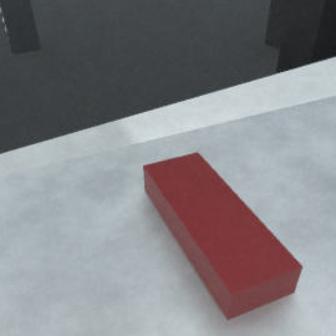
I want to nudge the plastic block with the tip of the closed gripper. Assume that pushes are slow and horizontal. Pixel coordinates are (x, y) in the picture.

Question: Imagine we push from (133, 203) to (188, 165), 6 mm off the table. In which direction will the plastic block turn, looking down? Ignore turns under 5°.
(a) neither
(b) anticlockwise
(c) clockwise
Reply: c
